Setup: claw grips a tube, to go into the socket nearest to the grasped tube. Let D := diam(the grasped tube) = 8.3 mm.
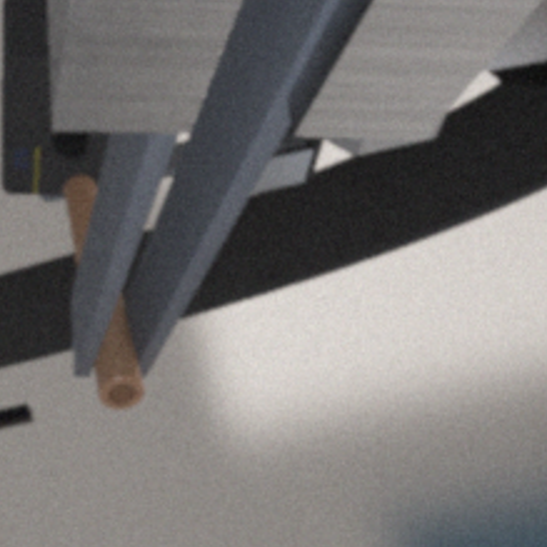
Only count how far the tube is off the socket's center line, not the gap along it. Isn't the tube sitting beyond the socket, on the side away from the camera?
No

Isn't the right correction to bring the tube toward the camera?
No

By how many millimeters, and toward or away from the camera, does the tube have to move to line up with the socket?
2.0 mm away from the camera.
